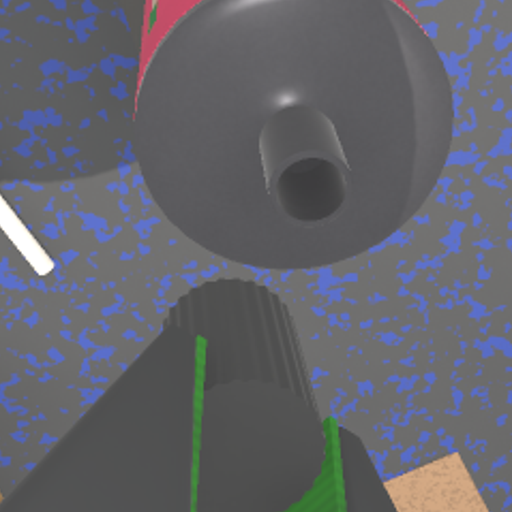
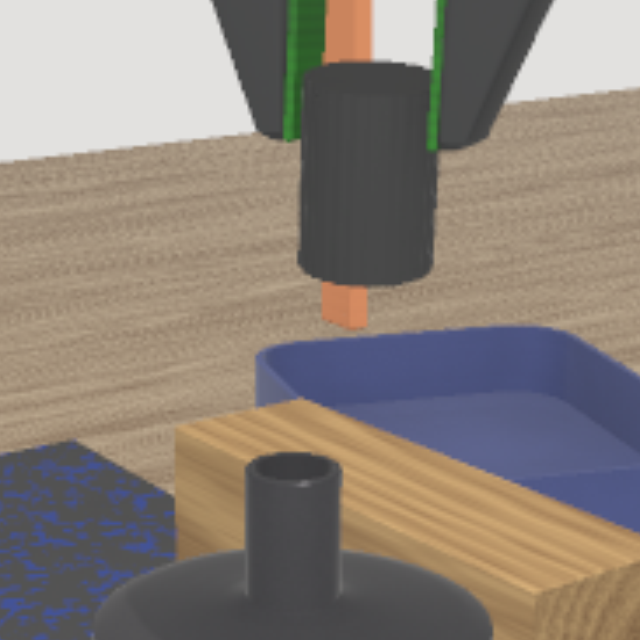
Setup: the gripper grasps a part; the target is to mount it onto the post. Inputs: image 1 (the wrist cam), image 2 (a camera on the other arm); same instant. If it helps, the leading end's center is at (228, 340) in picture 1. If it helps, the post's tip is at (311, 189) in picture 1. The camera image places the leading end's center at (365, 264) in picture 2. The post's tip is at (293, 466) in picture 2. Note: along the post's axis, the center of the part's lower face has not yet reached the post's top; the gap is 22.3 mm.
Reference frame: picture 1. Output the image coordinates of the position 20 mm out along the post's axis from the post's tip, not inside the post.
(331, 263)
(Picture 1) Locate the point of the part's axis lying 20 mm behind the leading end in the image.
(241, 433)
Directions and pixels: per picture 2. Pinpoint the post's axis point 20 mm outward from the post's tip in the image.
(294, 308)
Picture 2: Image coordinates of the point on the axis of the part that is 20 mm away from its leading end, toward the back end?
(371, 105)
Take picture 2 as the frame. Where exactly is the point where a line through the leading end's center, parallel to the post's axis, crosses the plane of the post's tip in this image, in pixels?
(361, 434)
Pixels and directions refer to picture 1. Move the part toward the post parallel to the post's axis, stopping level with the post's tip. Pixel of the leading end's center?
(220, 249)
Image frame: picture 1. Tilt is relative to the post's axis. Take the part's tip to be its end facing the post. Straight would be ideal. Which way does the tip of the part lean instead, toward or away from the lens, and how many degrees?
Away from the lens, 6°
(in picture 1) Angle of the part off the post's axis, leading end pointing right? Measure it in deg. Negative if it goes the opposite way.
-2
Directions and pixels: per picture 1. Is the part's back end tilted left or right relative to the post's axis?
Right
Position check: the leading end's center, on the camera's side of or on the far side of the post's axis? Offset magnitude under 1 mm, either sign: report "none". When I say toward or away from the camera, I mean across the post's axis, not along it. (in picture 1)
Far side
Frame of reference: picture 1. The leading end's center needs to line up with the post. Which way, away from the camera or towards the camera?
Towards
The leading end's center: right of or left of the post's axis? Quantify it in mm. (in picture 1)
Left, 14 mm
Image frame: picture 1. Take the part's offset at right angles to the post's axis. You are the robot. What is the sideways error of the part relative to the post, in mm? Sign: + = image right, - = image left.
-14 mm
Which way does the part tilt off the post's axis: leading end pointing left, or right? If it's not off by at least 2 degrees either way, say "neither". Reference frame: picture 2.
neither
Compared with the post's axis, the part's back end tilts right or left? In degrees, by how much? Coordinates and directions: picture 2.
Right, 1 degree
